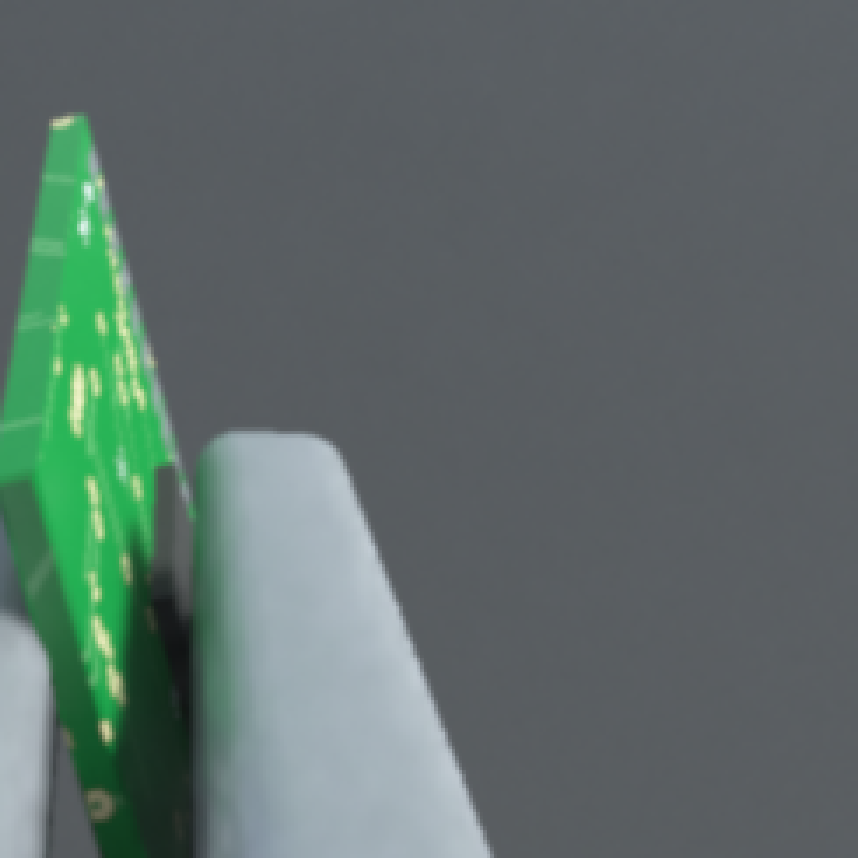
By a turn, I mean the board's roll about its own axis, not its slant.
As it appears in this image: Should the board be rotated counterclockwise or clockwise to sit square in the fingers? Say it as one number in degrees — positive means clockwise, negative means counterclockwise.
16
